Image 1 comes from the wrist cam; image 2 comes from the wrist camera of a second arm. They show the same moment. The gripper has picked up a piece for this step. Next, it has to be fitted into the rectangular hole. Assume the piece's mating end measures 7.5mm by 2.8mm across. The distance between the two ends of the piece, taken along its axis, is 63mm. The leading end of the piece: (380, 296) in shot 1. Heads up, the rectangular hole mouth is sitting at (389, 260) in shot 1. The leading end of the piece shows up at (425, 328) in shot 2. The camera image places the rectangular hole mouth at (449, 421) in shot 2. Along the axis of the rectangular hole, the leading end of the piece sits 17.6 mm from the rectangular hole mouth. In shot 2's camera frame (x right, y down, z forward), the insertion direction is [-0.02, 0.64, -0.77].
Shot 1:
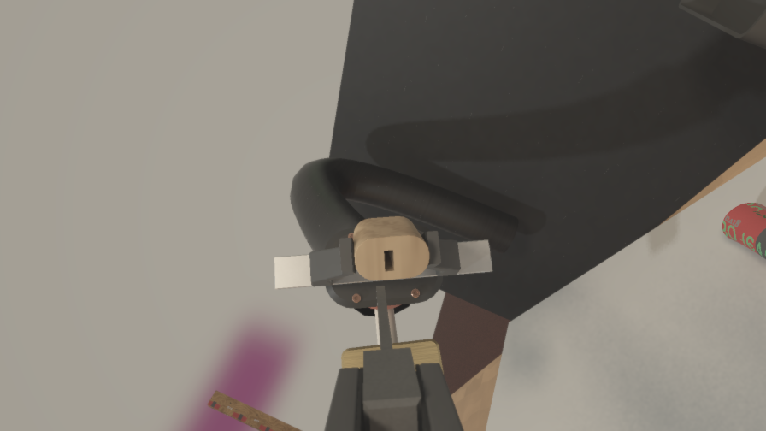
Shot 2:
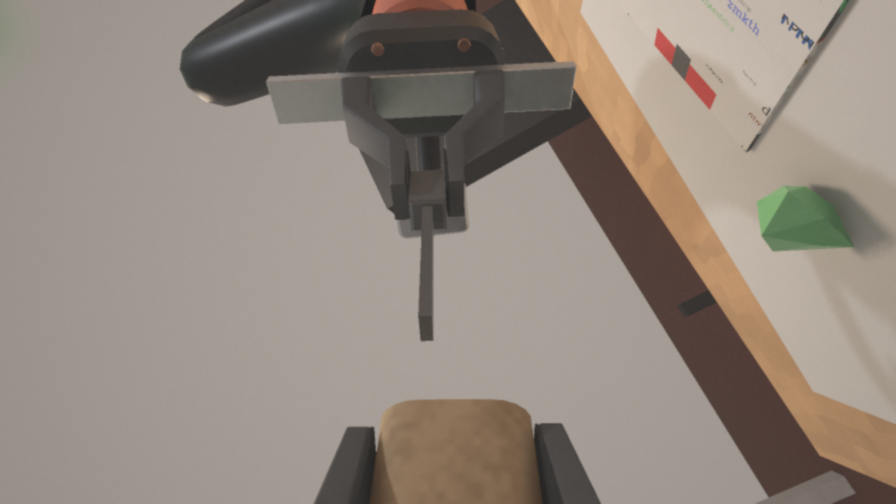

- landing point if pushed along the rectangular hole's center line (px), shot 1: (377, 277)
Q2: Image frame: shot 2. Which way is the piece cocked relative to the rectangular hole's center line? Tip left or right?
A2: right
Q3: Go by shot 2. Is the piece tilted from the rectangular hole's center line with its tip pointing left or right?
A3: right
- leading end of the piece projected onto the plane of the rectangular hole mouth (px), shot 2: (420, 403)
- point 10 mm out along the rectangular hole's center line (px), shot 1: (392, 270)
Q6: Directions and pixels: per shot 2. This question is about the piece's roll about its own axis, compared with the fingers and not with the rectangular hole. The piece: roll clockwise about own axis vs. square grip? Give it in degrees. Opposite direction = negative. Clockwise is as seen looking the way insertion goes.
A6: 0
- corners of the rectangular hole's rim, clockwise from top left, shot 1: (383, 250), (393, 249), (394, 270), (385, 271)
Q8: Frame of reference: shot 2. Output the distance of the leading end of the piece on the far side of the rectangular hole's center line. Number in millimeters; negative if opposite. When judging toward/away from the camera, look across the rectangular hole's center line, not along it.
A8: -6
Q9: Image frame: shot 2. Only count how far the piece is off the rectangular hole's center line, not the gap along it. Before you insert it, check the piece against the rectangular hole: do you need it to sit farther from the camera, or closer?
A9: Farther
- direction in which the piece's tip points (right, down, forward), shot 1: [-0.04, -0.17, 0.98]
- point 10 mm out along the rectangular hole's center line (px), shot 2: (449, 376)
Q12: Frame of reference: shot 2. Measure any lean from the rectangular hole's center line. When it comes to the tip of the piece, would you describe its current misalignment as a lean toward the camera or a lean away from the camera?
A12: Toward
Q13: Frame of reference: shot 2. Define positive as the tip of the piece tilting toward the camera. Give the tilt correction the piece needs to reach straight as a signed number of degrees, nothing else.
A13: -3
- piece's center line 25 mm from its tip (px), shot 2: (427, 256)
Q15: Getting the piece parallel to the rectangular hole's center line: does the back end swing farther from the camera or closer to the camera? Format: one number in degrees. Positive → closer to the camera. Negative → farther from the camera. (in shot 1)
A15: -3
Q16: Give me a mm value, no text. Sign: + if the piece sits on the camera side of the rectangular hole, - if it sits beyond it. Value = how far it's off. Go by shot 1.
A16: -5
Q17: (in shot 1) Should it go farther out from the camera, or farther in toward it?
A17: Farther in toward the camera, 5 mm.
